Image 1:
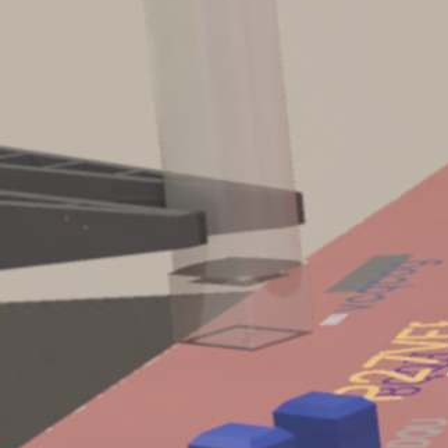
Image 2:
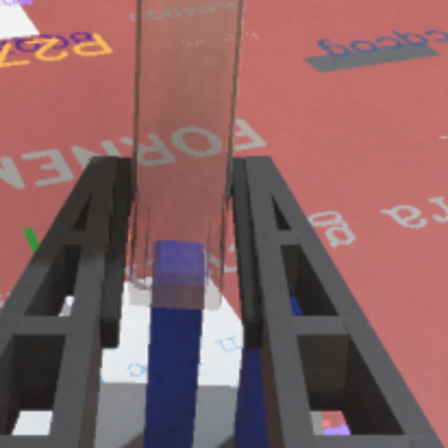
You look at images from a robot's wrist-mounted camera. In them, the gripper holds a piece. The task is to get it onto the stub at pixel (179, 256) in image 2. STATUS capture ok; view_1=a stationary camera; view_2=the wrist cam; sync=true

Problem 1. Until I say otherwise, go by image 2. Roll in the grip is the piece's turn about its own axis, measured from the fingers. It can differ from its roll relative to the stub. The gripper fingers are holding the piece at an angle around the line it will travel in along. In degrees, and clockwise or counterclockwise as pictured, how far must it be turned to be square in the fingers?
1.6 degrees, counterclockwise
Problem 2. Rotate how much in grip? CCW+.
+1.6°
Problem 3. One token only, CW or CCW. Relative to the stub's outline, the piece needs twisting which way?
CCW
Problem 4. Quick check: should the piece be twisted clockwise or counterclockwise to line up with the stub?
counterclockwise
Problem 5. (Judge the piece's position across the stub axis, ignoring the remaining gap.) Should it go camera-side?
No.
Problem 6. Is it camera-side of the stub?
Yes.
